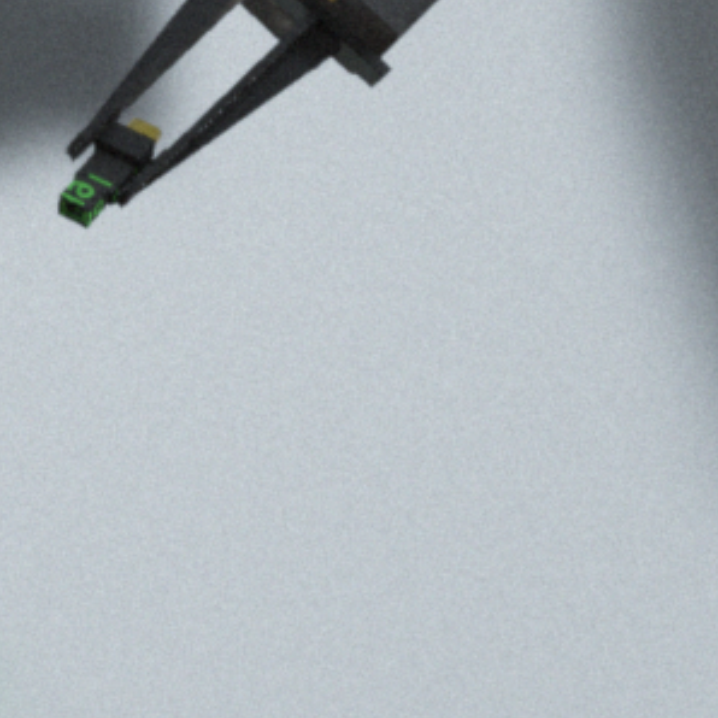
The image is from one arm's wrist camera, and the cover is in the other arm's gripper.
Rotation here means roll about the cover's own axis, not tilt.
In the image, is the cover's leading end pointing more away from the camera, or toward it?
Toward
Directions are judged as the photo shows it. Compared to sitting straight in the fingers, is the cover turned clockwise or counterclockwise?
Counterclockwise
